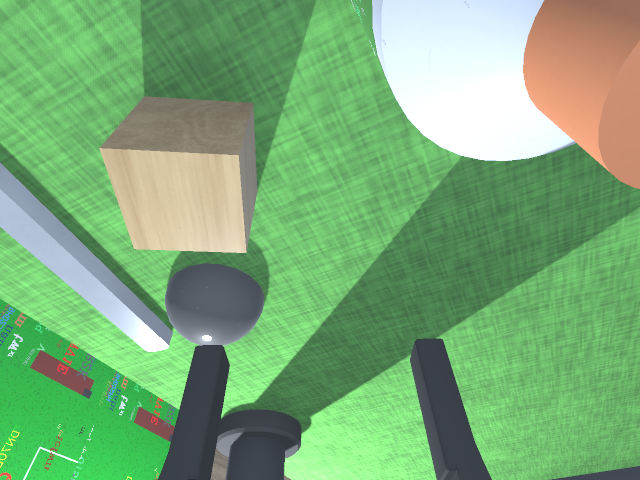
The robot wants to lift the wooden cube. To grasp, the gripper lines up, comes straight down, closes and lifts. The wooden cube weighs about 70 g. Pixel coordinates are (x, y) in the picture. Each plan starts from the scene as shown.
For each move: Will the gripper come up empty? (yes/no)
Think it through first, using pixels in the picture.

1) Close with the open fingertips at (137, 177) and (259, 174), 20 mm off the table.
Way in: clear.
The fingers overlap it by 29 mm from their tips.
Width at the pads: 49 mm
Once gripped, the pads press on it about 5° from head-on.
Weight: about 70 g
Center of mass: (195, 174), 4 mm horizontally from the middle of where it's gripped
The pads can hold that.
Answer: no

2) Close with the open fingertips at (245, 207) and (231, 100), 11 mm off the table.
Way in: clear.
The fingers overlap it by 38 mm from their tips.
Width at the pads: 48 mm
Once gripped, the pads press on it head-on.
Weight: about 70 g
Center of mass: (195, 174), 18 mm horizontally from the middle of where it's gripped
The pads can hold that.
Answer: no

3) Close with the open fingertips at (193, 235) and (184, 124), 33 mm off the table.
Way in: clear.
The fingers overlap it by 15 mm from their tips.
Width at the pads: 49 mm
Once gripped, the pads press on it about 5° from head-on.
Weight: about 70 g
Center of mass: (195, 174), 1 mm horizontally from the middle of where it's gripped
The pads can hold that.
Answer: no
